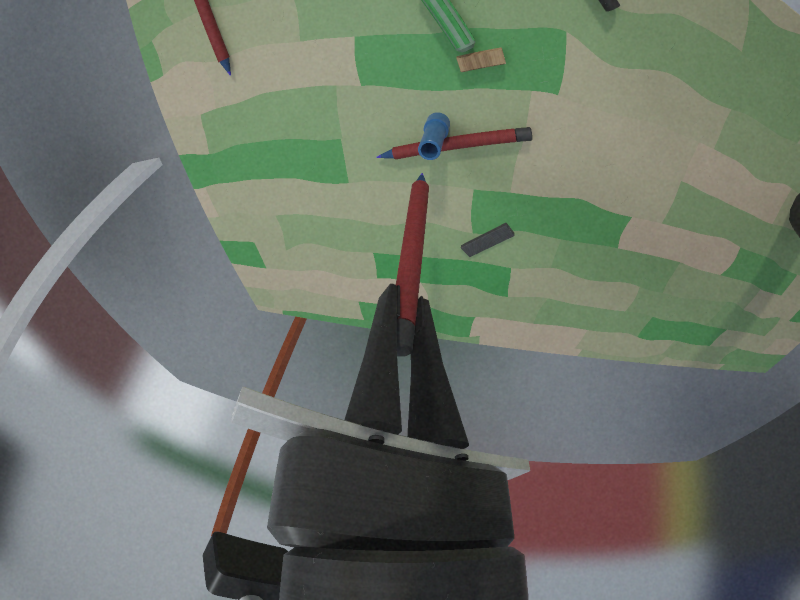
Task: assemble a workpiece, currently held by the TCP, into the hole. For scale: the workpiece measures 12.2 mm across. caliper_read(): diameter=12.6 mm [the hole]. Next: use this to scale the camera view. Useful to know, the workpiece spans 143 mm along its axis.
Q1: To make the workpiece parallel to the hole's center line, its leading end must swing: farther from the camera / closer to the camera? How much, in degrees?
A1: 1 degree farther
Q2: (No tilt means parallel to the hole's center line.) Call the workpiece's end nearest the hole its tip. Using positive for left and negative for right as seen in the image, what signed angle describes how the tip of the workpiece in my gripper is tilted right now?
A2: 6°
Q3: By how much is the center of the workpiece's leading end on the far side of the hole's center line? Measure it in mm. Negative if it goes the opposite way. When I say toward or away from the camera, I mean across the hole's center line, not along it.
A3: 14.0
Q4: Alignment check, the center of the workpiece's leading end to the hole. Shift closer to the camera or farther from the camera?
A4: Closer
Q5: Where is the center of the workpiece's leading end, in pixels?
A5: (422, 173)
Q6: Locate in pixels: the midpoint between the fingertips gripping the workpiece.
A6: (403, 298)
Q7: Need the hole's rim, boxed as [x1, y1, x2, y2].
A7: [420, 143, 437, 157]
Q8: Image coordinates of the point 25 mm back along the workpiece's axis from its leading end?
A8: (419, 193)
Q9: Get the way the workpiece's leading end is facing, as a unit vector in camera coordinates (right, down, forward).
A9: [0.12, -0.80, 0.58]
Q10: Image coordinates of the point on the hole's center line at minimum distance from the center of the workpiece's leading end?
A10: (426, 157)
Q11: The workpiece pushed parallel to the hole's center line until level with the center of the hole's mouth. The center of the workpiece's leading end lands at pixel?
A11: (424, 165)
